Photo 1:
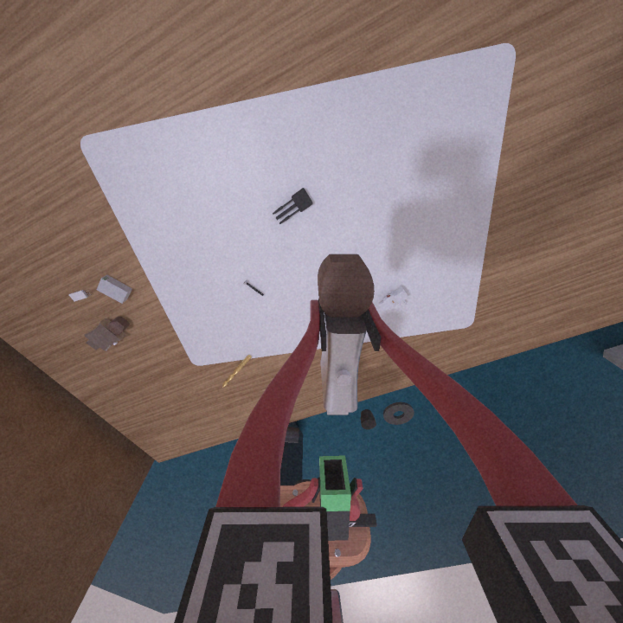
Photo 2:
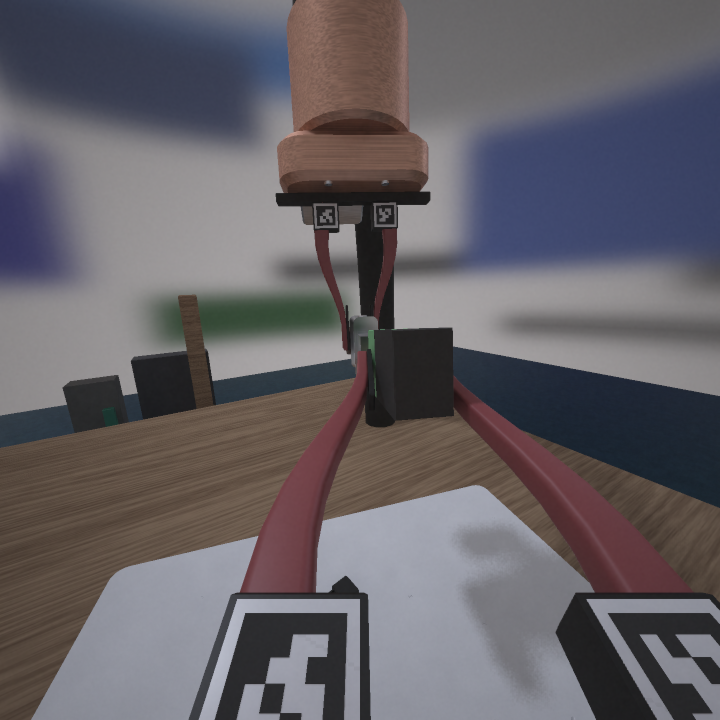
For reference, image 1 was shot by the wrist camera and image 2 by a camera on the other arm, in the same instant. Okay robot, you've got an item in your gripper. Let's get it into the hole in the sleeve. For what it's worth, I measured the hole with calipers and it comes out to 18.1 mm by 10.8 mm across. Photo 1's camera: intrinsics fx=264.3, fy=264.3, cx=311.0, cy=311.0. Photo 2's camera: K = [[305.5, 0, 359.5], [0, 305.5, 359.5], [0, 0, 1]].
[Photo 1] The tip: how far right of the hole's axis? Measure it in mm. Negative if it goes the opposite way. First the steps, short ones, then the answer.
Tip at x=335, y=401, hole at x=334, y=473
Gap along the axis ≈ 51.6 mm
Pushed straight in, it lands at x=334, y=473
Its miss has a component of 0.2 px right
Scale that way ≈ 1.77 px/mm
Offset = 0.2 / 1.77 = 0.1 mm
So: 0.1

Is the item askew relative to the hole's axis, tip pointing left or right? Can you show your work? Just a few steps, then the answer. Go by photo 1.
Tip at x=335, y=401
50 mm back along its center line: x=341, y=310
If it were straight, that would be at x=337, y=307
The difference has a component of 4.2 px right
At about 2.42 px/mm, that's 4.2 / 2.42 = 1.7 mm
Its tail end leans asin(1.7 / 50) = 2° that way, so its tip points left
So: Left

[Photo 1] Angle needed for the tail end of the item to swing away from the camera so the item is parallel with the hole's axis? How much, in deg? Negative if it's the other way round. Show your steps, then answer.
If it were straight, the item would be seen about 49° from end-on
It's seen about 45° from end-on
Its tail end leans 49 - 45 = 4° towards the camera, so its tip points away from the camera
So: 4

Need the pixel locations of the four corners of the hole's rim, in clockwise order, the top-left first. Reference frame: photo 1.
x=323, y=459, x=341, y=459, x=345, y=489, x=325, y=490

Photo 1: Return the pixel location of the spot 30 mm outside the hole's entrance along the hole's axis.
x=334, y=434

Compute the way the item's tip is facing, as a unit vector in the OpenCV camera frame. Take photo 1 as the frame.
[-0.01, 0.90, 0.44]

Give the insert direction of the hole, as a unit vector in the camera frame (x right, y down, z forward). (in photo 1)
[0.02, 0.92, 0.38]

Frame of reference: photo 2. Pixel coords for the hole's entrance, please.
x=389, y=359

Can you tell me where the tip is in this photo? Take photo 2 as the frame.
x=369, y=351

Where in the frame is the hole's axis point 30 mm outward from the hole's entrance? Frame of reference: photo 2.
x=375, y=353

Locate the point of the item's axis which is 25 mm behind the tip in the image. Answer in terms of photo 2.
x=364, y=345

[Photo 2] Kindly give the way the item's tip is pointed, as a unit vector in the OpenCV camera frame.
[0.10, 0.16, -0.98]

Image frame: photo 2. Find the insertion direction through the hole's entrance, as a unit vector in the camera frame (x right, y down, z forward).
[0.12, 0.09, -0.99]

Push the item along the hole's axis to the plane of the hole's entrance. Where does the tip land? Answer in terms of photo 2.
x=389, y=359

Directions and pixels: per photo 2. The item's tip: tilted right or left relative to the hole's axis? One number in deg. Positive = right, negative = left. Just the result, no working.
-1
